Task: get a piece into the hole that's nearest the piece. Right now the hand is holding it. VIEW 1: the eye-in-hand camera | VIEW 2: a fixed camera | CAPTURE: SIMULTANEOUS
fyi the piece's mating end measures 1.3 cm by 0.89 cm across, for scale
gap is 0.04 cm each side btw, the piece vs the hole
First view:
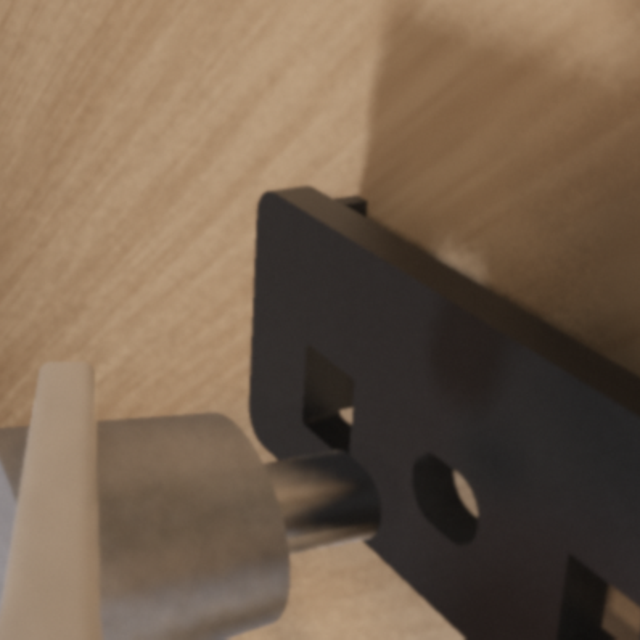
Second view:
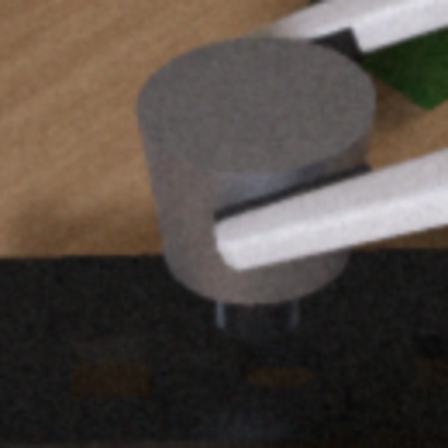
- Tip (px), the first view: (356, 492)
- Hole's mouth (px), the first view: (443, 498)
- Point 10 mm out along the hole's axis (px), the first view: (374, 515)
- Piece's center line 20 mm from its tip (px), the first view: (206, 522)
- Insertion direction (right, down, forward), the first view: [0.92, -0.14, 0.35]
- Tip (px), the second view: (258, 318)
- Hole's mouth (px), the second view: (281, 363)
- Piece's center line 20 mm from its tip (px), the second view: (257, 229)
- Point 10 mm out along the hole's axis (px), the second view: (284, 321)
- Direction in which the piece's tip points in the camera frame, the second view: [0.06, 0.58, 0.81]
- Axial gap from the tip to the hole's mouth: 10.0 mm
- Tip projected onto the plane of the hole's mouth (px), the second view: (255, 360)
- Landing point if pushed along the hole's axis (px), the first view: (424, 477)
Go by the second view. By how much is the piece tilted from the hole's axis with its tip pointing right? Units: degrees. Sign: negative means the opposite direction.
3
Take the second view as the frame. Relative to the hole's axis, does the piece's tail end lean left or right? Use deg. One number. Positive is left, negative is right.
3
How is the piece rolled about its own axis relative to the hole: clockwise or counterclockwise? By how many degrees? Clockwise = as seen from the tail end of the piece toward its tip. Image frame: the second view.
0°
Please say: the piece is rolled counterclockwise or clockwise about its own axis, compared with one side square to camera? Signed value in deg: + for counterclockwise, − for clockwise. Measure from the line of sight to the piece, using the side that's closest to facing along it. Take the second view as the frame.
3
